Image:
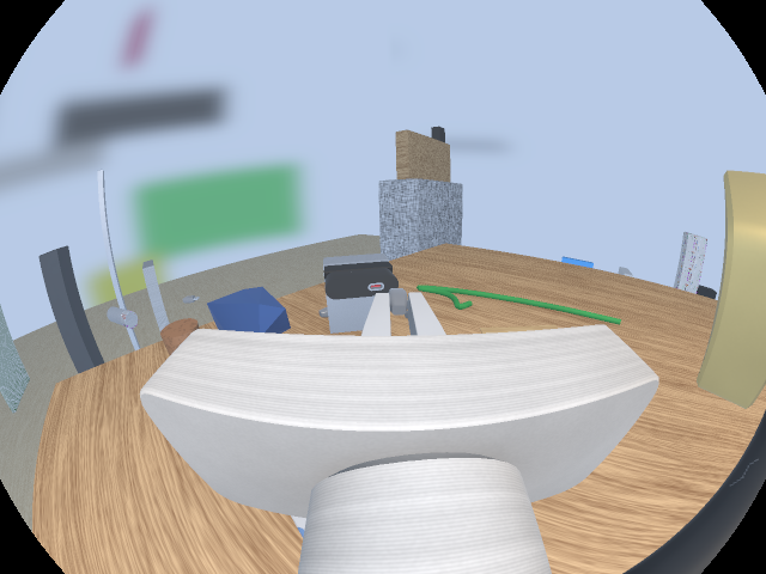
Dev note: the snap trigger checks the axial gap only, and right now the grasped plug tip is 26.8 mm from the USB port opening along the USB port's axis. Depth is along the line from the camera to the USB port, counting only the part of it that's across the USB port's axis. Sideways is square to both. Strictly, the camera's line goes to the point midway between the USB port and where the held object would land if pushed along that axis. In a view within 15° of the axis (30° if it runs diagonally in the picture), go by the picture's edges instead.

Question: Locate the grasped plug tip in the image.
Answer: (396, 290)
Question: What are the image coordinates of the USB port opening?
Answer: (376, 286)
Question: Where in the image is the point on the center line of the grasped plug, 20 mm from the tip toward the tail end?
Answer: (398, 306)
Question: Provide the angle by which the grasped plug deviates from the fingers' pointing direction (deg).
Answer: 0°
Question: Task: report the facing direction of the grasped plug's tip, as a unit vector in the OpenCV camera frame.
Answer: [0.00, -0.41, 0.91]
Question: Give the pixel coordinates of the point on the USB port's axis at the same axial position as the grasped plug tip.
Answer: (383, 301)
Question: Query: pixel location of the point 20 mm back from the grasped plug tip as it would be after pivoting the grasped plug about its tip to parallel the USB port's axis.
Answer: (405, 303)
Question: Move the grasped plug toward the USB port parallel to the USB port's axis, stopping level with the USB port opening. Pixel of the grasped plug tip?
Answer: (387, 276)
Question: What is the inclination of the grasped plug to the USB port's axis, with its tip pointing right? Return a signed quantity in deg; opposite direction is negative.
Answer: +12
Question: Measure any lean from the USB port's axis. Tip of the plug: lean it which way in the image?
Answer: Left
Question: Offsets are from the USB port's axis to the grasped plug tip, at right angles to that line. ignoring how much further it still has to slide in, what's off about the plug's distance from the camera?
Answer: it's too close
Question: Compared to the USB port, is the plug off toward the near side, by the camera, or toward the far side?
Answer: Toward the near side, 2 mm.
